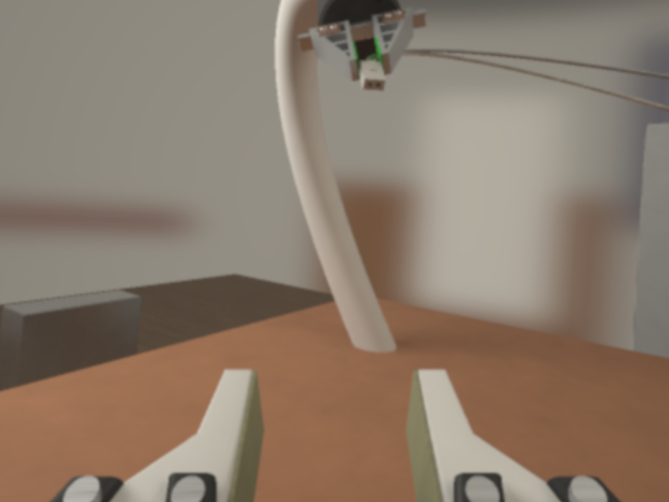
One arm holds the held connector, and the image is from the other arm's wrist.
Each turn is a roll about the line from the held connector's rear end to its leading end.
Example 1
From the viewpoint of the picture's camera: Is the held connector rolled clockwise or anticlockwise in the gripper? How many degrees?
clockwise, 16.6°
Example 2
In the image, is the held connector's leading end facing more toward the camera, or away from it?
toward
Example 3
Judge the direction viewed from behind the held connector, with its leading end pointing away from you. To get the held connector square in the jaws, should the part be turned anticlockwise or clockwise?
clockwise
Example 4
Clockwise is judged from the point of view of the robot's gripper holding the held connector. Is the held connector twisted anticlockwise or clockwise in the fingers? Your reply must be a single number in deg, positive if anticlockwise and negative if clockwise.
16.6
